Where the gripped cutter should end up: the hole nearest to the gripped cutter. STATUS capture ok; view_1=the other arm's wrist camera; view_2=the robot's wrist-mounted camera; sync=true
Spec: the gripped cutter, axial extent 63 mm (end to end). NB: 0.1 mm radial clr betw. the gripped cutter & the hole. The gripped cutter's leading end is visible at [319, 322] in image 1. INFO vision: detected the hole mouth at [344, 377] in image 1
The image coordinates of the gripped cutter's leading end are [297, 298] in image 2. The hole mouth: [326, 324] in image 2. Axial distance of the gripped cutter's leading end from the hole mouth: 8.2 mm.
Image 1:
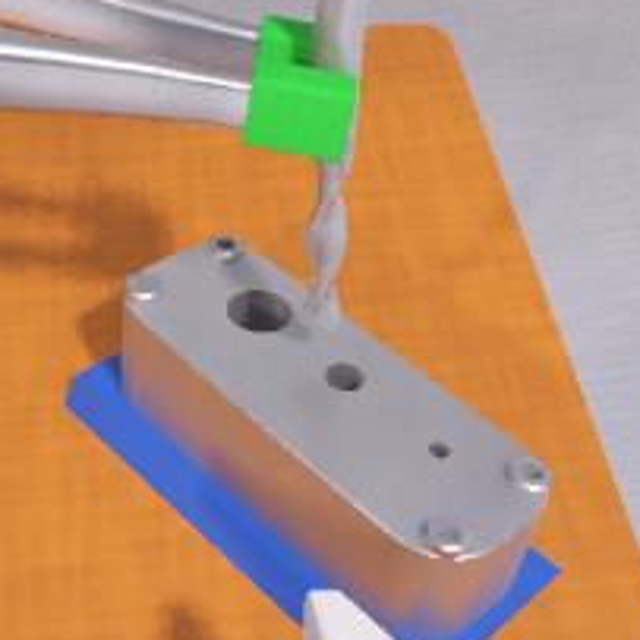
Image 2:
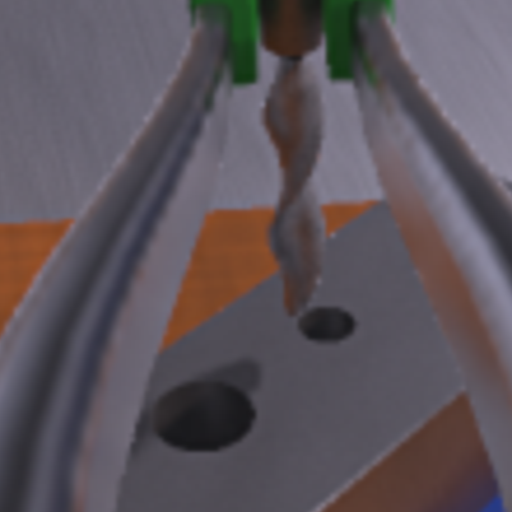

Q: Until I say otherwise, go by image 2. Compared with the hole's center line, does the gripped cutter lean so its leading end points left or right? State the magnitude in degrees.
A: 0.3 deg left

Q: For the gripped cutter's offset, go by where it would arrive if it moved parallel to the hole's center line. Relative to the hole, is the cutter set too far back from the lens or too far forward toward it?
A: Too far forward toward the lens, 6 mm.

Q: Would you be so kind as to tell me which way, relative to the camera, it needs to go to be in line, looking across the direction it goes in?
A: Away from the camera

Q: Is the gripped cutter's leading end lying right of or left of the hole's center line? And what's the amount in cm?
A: 0.3 cm left

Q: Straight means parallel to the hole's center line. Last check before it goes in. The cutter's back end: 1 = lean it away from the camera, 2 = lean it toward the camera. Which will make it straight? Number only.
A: 1

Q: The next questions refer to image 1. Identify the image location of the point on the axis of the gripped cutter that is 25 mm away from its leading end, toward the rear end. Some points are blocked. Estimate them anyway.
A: [328, 194]

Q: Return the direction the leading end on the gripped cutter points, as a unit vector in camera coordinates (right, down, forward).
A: [0.01, 0.71, 0.70]

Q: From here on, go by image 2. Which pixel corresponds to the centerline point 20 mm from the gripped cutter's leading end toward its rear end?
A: [294, 158]

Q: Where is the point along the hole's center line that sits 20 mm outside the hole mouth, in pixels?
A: [323, 182]

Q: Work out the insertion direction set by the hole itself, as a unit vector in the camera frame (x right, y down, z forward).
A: [0.05, 0.90, 0.43]

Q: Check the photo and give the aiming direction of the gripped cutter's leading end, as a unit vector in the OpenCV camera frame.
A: [0.05, 0.86, 0.51]

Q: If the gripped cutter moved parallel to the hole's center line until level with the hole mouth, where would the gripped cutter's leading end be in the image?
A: [299, 355]

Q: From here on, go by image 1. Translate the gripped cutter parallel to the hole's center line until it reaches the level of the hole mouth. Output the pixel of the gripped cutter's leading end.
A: [312, 359]

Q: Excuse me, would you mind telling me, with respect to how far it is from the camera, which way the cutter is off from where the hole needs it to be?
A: Too far from the camera

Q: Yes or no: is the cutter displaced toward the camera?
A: No

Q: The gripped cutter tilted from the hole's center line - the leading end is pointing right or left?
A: right
